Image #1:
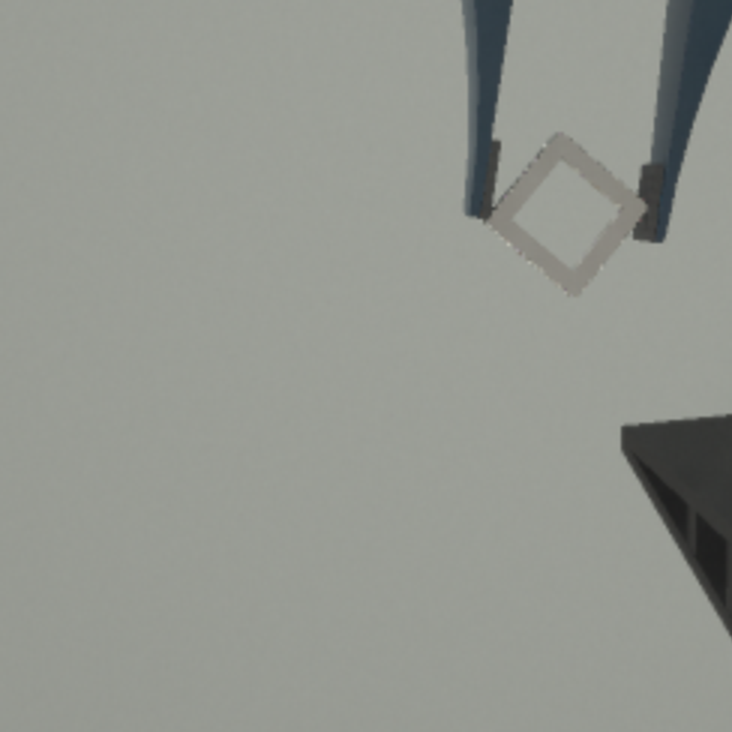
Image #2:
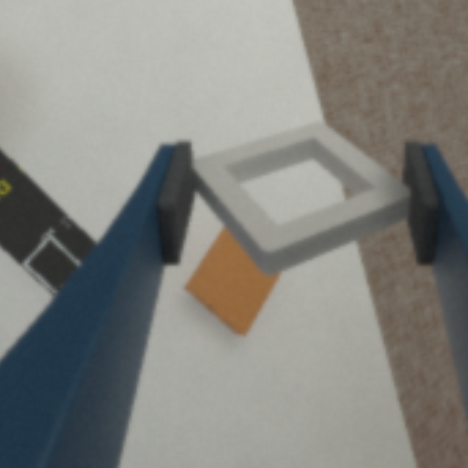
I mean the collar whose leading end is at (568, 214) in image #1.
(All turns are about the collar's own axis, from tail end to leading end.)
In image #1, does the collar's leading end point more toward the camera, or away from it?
toward
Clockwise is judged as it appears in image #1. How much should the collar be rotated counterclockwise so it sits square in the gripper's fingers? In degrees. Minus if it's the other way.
32
